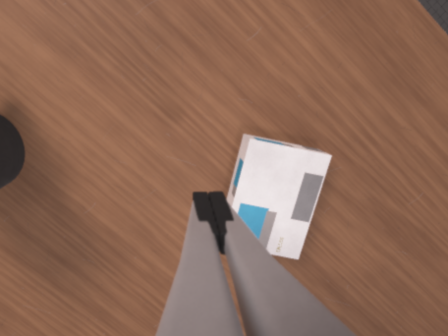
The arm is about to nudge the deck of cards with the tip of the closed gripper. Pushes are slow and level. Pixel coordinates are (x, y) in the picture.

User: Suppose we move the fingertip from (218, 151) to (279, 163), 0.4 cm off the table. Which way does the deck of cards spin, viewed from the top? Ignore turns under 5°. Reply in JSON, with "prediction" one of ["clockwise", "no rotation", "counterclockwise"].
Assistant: {"prediction": "clockwise"}
